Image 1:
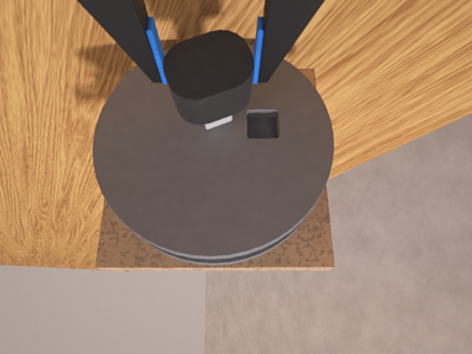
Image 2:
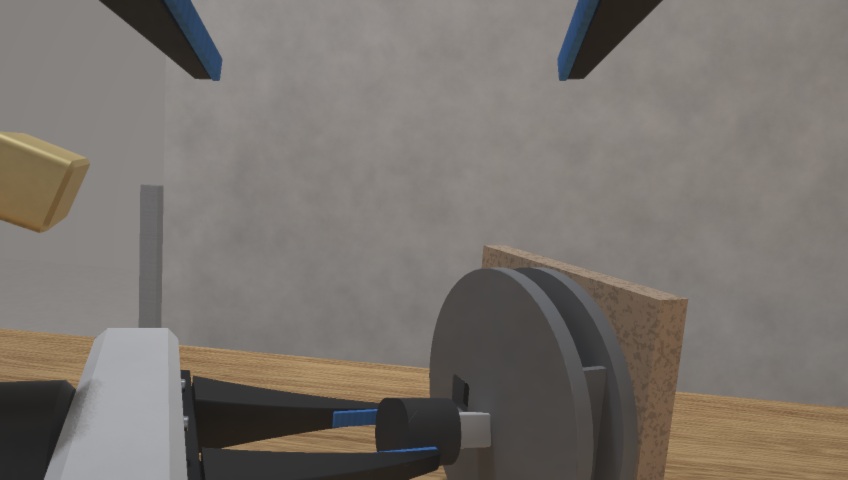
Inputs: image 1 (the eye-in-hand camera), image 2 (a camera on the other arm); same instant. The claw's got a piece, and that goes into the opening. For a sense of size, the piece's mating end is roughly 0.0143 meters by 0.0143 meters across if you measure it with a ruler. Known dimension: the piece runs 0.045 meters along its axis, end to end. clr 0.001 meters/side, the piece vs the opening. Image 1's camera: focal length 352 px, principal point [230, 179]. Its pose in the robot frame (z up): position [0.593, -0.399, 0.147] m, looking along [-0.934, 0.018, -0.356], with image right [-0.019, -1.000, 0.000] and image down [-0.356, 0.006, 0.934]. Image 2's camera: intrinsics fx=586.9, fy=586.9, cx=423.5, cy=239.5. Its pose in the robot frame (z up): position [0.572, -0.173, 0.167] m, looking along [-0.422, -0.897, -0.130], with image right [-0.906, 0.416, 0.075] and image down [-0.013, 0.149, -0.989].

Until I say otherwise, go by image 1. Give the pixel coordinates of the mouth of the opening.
[262, 123]

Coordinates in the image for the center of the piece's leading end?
[214, 113]

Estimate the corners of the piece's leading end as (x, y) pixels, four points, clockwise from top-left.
[197, 107], [222, 98], [231, 120], [206, 129]

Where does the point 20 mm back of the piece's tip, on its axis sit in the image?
[212, 94]

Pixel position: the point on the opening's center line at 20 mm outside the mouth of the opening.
[265, 102]

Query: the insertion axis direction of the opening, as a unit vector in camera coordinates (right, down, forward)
[0.02, 0.36, 0.93]

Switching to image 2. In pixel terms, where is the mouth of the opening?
[459, 395]

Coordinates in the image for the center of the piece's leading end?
[482, 429]

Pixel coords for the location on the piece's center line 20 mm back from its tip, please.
[443, 430]

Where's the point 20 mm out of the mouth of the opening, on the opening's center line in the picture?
[422, 399]

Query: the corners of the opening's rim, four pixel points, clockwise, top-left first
[453, 373], [469, 385], [466, 418], [450, 404]

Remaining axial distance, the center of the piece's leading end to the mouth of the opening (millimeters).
1.0 mm

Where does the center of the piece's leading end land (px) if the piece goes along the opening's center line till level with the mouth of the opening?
[484, 428]

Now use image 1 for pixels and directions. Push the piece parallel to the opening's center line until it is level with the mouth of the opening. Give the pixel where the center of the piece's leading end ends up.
[214, 114]

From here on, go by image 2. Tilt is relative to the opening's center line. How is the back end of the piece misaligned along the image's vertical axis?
Tilted up

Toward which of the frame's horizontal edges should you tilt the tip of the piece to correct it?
Toward the top edge

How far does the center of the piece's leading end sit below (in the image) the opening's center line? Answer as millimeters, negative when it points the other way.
16.3

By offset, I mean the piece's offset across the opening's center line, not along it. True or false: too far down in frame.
True

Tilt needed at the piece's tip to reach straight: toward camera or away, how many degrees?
Toward, 2°

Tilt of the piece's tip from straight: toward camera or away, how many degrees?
Away, 2°

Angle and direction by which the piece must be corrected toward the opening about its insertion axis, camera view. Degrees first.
21° clockwise

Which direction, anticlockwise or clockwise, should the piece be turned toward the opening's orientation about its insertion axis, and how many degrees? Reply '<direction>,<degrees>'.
clockwise,21

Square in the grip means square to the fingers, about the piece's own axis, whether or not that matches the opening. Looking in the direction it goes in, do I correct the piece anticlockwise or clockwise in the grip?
clockwise

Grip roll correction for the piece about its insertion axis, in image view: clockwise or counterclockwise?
clockwise

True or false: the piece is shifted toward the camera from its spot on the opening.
True

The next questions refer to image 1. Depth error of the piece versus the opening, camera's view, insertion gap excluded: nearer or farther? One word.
farther
